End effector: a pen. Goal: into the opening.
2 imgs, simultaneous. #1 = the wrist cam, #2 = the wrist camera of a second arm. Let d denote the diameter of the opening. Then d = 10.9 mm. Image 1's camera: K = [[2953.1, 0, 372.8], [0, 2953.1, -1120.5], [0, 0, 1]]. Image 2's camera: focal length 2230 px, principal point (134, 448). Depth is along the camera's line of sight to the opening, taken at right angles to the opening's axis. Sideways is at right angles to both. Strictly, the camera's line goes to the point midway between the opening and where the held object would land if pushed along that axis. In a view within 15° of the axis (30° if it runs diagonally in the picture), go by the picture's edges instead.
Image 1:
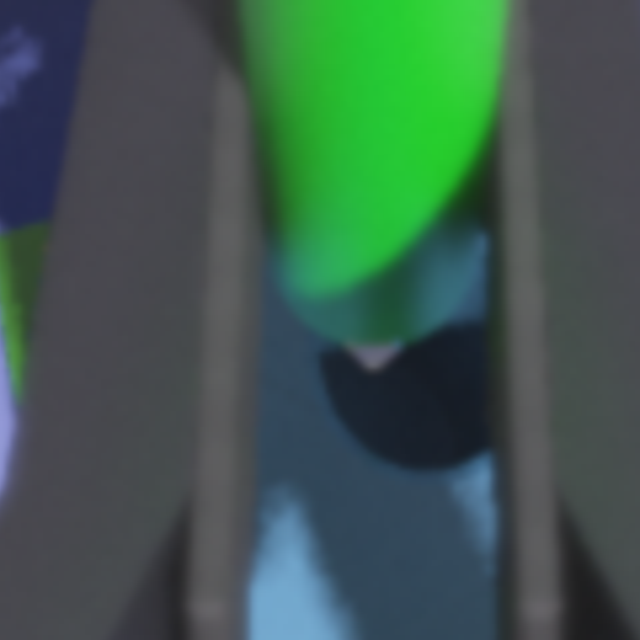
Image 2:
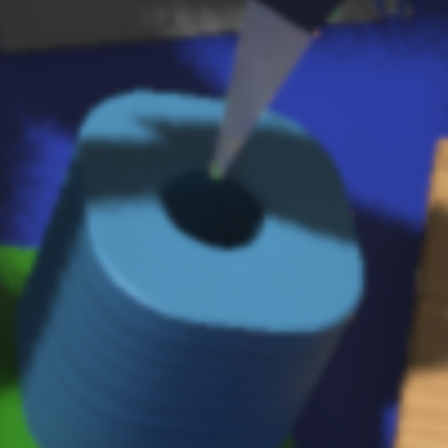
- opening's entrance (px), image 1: (427, 348)
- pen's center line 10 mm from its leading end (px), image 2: (248, 96)

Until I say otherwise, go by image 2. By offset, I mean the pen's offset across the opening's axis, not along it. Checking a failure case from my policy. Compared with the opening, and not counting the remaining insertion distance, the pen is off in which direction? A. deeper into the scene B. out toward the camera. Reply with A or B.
A

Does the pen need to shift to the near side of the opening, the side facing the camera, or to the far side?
near
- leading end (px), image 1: (373, 358)
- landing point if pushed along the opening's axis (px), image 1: (370, 364)
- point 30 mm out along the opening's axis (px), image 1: (538, 176)
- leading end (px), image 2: (215, 175)
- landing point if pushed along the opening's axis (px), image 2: (212, 183)
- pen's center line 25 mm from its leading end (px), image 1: (373, 213)

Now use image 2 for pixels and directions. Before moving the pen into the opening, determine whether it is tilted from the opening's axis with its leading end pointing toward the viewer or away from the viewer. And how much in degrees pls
8° toward
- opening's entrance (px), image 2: (215, 204)
